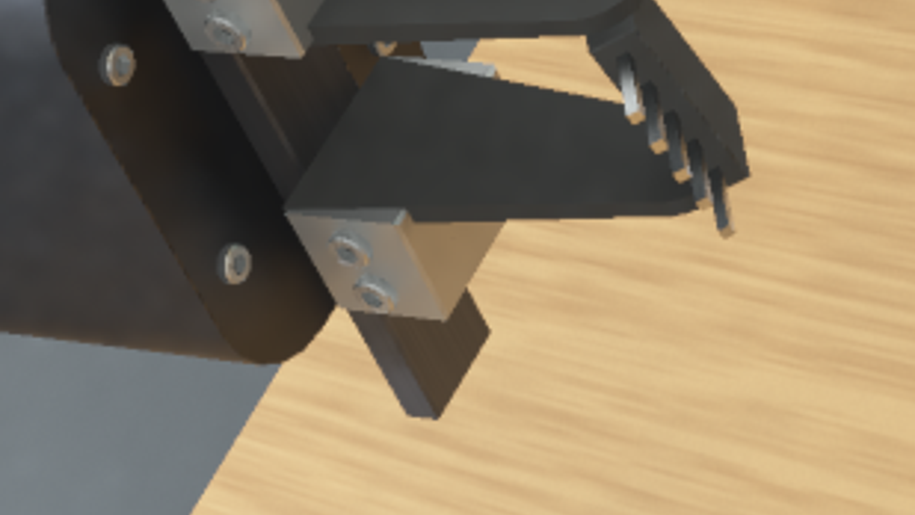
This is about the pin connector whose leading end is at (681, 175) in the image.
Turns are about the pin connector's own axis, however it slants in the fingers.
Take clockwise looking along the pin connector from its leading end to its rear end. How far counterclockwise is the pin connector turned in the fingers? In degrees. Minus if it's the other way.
+10
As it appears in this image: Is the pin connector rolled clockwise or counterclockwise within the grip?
counterclockwise
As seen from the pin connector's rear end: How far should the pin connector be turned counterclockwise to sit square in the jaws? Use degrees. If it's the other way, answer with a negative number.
+10
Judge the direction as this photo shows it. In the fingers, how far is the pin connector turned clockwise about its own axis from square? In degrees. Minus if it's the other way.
-10
